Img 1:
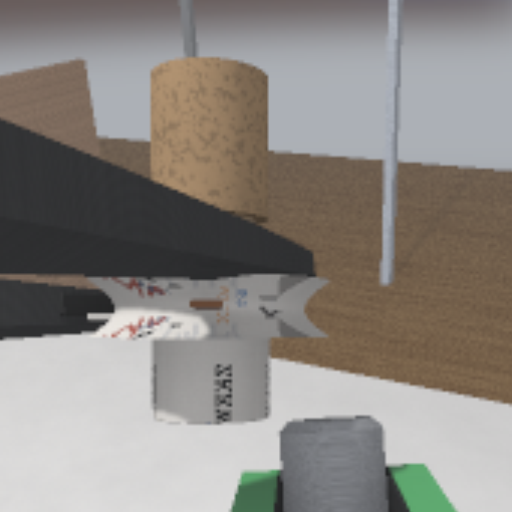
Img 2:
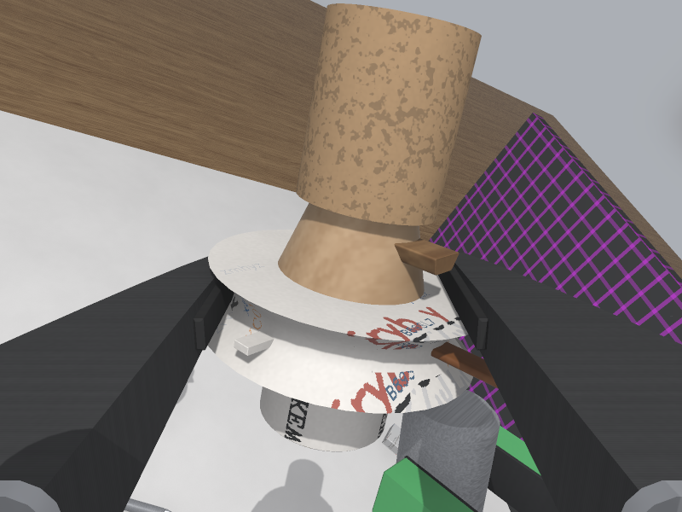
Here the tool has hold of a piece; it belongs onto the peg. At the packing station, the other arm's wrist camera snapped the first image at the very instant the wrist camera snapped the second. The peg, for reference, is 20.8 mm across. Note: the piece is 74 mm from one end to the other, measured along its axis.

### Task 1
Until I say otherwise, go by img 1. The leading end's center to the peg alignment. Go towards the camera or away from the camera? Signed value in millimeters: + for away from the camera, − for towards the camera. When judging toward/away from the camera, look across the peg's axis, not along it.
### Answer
-16
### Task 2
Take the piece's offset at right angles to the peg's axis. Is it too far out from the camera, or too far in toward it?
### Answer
Too far out from the camera, 16 mm.
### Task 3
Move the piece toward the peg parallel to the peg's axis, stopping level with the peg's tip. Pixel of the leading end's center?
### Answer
(212, 423)
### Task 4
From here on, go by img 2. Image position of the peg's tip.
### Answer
(452, 404)
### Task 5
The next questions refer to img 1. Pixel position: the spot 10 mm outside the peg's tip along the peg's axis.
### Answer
(327, 369)
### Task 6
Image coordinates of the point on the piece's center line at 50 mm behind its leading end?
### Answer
(210, 188)
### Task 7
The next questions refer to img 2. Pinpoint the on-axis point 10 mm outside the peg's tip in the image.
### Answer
(459, 363)
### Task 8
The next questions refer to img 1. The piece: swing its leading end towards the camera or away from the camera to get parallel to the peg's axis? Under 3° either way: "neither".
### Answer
Towards
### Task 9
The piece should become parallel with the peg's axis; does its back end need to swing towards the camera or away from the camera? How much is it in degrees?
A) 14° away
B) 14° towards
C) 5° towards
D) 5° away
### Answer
D
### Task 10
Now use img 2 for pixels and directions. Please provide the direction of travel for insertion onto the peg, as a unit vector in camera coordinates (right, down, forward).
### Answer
[-0.09, 0.95, 0.29]
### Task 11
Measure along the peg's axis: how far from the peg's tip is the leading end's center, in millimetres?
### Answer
1 mm
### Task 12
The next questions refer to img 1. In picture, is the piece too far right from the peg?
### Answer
No
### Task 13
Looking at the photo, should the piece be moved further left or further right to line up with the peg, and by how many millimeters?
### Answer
Further right, 25 mm
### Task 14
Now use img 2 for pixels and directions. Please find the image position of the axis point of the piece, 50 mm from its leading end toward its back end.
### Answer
(373, 166)
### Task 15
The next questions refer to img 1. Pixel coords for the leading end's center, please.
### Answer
(211, 417)
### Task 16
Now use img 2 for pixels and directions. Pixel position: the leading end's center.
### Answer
(322, 411)
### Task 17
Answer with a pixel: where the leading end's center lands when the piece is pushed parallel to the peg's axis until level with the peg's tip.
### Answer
(322, 417)
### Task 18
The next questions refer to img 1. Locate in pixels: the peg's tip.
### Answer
(330, 419)
